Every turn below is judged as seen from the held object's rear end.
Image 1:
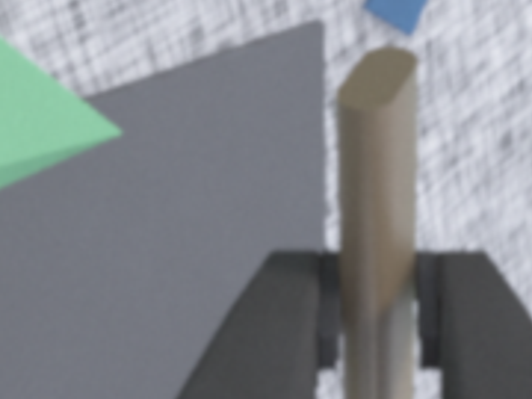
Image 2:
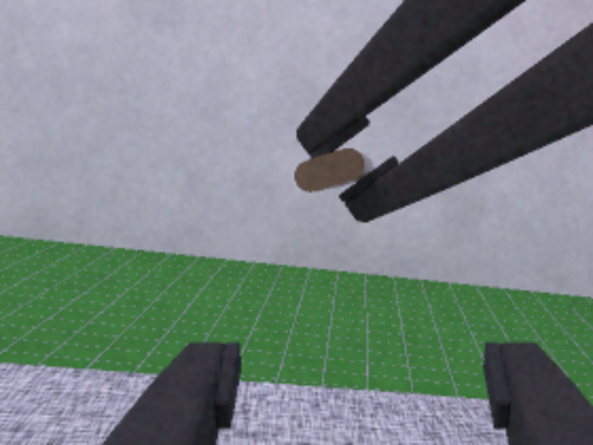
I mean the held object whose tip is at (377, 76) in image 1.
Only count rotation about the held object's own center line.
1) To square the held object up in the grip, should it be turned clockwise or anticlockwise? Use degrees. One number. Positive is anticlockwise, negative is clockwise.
-19
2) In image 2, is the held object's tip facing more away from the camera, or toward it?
Toward
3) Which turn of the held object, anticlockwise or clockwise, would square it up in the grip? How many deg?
Clockwise, 19 degrees
